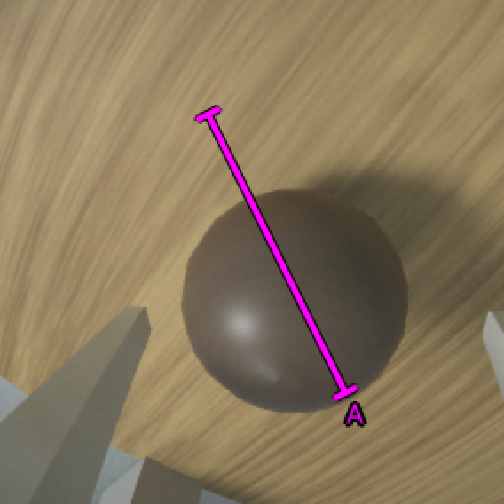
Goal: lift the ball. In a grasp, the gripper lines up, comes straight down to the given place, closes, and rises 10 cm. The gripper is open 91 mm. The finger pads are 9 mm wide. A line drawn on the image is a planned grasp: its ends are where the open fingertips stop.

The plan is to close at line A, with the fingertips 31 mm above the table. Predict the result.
It's held firmly, and lifts cleanly.
